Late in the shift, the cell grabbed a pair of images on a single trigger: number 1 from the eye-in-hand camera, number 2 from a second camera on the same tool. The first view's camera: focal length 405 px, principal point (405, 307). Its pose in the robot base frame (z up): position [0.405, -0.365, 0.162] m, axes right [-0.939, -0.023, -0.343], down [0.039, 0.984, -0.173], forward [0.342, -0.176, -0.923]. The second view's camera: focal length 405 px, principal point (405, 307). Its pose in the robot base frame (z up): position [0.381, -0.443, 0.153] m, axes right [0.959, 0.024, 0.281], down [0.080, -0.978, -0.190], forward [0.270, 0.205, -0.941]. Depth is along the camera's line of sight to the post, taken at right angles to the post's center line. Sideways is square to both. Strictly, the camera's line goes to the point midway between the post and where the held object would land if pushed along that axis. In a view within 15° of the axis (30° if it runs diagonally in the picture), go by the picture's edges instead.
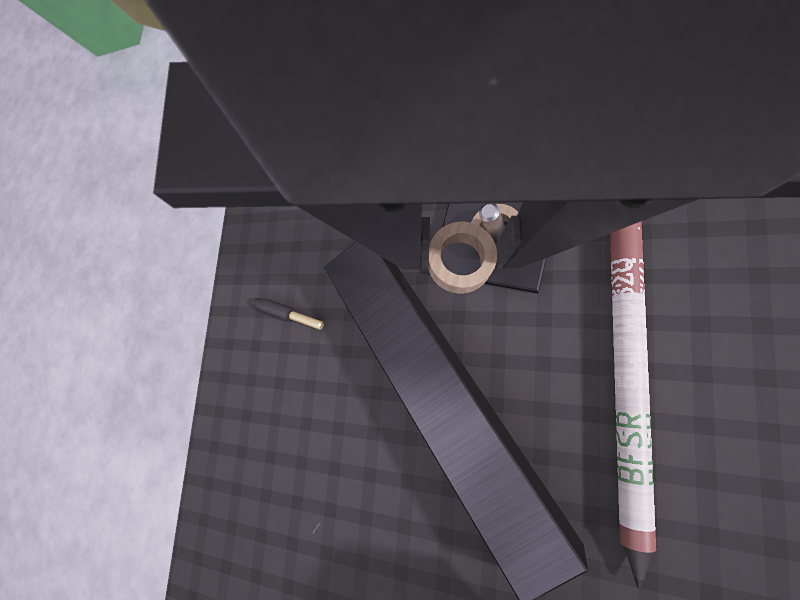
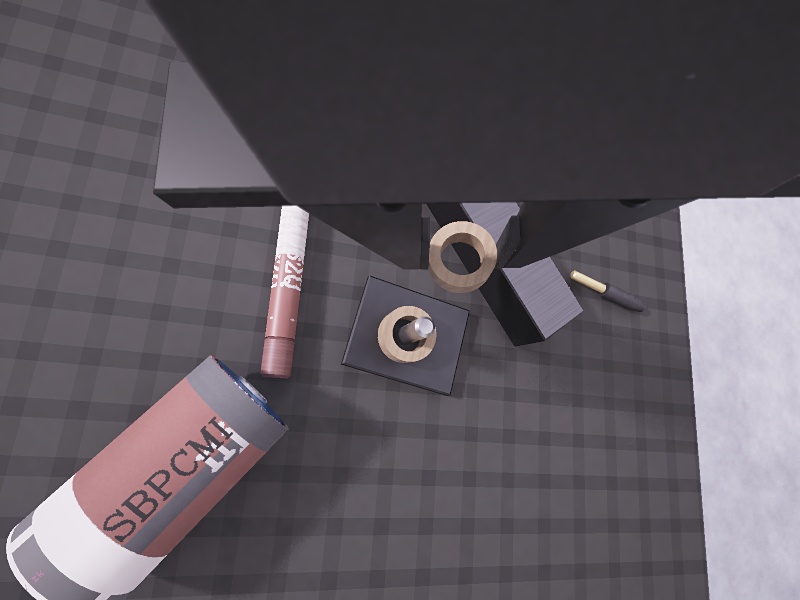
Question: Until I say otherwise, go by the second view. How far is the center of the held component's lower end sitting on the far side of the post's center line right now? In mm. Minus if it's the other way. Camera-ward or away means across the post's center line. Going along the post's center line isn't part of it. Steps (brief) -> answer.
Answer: The second view: leading end at (459, 262), post at (426, 326)
The first view: leading end at (459, 262), post at (488, 211)
Let g be the gap along the axis, d the offset away from the second view's camera, and s the offset downward in the second view
s ≈ -12.1 mm
In the second view it looks 18.1 mm out along the axis: 0.36 g + 0.93 d + 0.12 s = 18.1
In the first view it looks -11.2 mm out along the axis: 0.42 g - 0.24 d + 0.88 s = -11.2
Solving: g = 8.8 mm, d = 17.6 mm
Answer: 17.6
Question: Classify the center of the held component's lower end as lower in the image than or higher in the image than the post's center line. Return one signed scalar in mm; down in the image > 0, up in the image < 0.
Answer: -12.1
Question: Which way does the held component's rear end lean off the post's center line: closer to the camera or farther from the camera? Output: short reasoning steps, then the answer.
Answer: Leading end at (459, 262)
10 mm back along its center line: (463, 251)
If it were straight, that would be at (473, 251)
The difference has a component of 7.9 px closer to the camera
At about 2.97 px/mm, that's 7.9 / 2.97 = 2.7 mm
Its rear end leans asin(2.7 / 10) = 16° that way, so its leading end points farther from the camera
Answer: closer
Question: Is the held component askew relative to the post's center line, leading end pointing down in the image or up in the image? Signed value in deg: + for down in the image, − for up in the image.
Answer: 9
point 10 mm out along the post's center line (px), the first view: (483, 198)
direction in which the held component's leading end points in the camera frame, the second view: [0.03, 0.19, 0.98]
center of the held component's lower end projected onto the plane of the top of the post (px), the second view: (449, 269)
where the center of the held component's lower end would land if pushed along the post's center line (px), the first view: (465, 269)
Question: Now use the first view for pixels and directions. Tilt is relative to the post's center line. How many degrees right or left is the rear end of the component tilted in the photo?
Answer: 17° right.
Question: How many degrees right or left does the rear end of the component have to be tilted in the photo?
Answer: 17° left.
